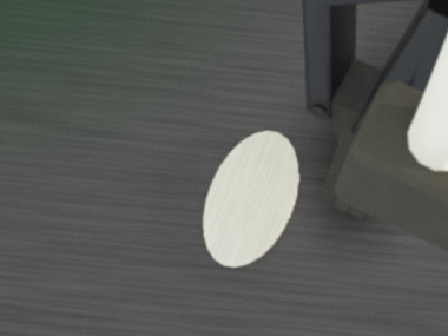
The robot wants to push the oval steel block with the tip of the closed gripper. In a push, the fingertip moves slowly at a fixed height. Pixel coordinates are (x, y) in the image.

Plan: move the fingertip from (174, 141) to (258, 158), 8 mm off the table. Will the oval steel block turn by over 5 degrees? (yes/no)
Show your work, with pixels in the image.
In the image, it goes mostly right.
The center of mass is at (251, 199).
The push's line passes above the center of mass.
Pushing right, above the center of mass, turns it clockwise.
Answer: yes
